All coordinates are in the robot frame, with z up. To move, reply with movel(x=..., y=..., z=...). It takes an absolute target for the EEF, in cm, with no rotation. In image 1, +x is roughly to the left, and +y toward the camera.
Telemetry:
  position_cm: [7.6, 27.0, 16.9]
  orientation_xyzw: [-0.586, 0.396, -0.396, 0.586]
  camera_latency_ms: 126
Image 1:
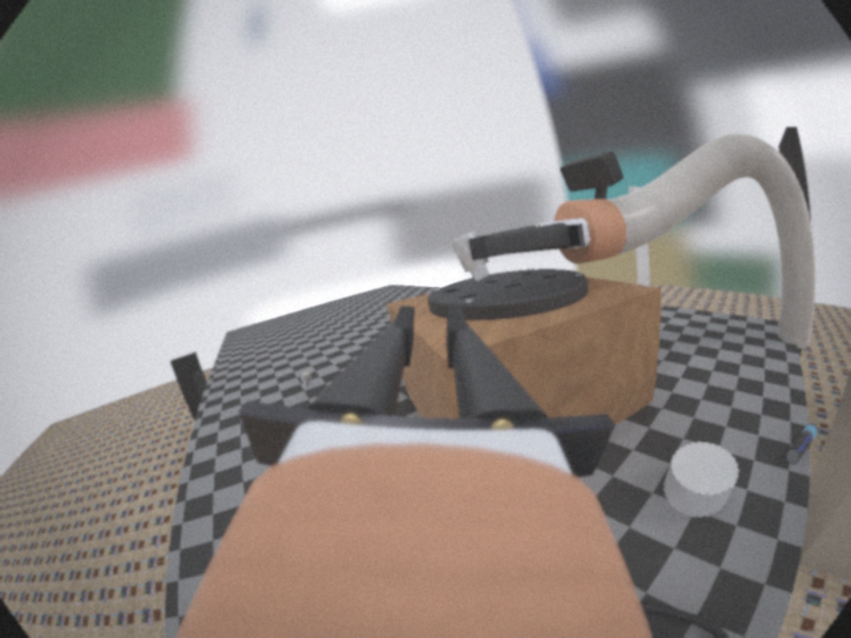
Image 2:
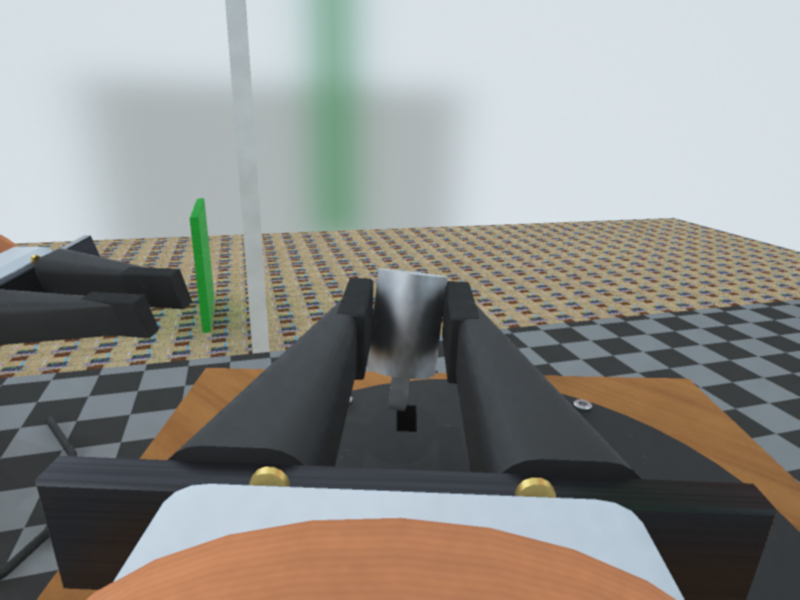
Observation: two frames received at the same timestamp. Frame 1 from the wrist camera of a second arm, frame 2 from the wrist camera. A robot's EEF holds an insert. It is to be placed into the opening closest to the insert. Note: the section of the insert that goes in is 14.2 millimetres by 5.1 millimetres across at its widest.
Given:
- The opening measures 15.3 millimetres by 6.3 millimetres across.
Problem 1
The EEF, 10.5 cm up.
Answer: movel(x=7.6, y=27.0, z=27.4)

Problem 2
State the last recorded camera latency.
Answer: 126 ms
